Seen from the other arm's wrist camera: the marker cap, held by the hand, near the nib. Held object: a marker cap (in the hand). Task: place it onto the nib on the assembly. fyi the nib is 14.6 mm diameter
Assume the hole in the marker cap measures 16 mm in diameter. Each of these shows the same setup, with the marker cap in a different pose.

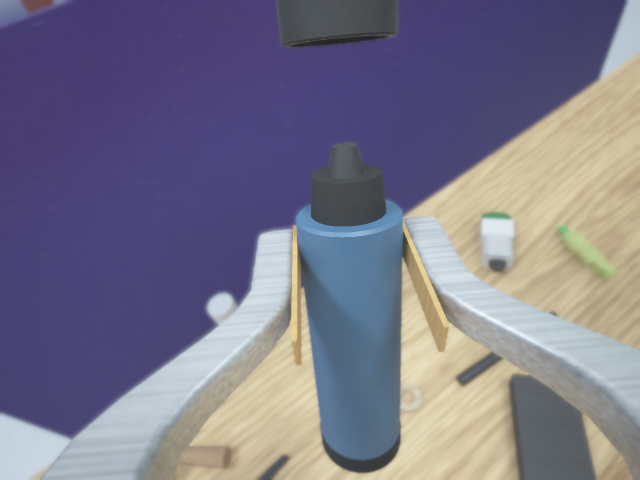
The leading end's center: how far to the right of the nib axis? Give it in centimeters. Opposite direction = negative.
0.0

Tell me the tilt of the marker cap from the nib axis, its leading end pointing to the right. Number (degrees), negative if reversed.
0

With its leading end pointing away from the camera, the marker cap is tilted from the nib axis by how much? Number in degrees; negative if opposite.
0
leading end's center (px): [338, 41]
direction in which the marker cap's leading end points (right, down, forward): [0.08, 0.90, 0.43]
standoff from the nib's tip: 1.6 cm

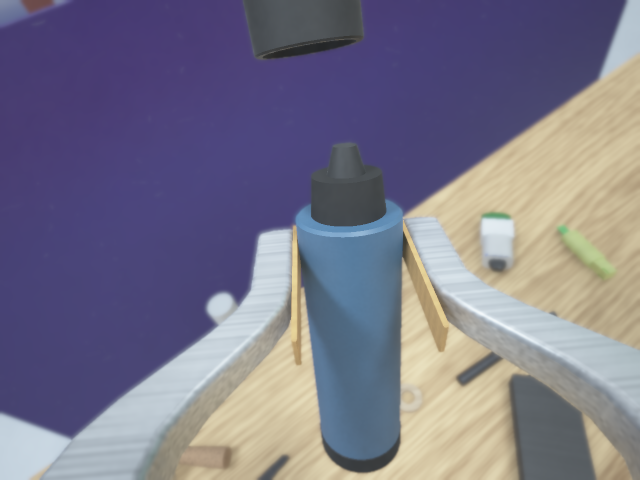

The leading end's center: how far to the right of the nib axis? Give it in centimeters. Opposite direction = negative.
-0.5

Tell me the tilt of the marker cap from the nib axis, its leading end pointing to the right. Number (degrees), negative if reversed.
+4

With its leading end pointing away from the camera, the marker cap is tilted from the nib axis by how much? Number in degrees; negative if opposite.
-3
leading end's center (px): [309, 49]
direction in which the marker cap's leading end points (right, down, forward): [0.16, 0.91, 0.38]
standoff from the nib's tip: 1.6 cm
